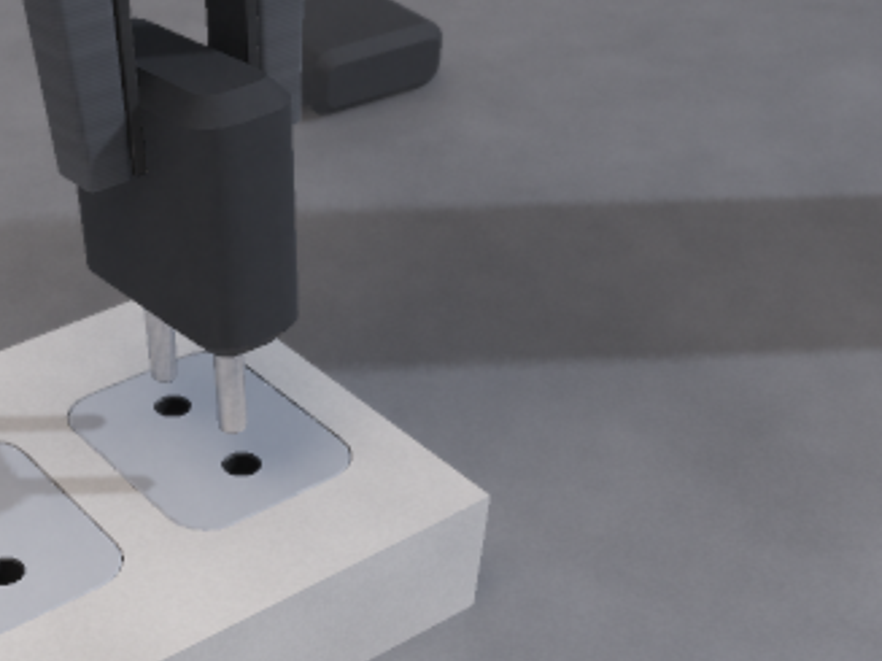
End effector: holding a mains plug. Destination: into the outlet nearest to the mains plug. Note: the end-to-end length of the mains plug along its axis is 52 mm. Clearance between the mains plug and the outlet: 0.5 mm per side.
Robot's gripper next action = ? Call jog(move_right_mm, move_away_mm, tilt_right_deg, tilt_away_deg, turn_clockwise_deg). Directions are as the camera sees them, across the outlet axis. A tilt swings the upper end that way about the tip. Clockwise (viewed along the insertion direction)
jog(1.2, 3.7, 3, -4, -1)
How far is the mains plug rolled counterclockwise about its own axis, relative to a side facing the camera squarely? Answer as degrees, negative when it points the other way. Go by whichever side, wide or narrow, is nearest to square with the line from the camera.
30
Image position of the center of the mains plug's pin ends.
(198, 402)
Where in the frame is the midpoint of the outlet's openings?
(206, 434)
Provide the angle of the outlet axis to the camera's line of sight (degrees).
53
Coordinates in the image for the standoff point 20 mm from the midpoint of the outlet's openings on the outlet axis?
(204, 325)
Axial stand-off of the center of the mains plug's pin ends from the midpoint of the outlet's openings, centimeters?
0.88 cm
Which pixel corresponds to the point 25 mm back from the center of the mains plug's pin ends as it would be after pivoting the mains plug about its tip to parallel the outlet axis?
(194, 254)
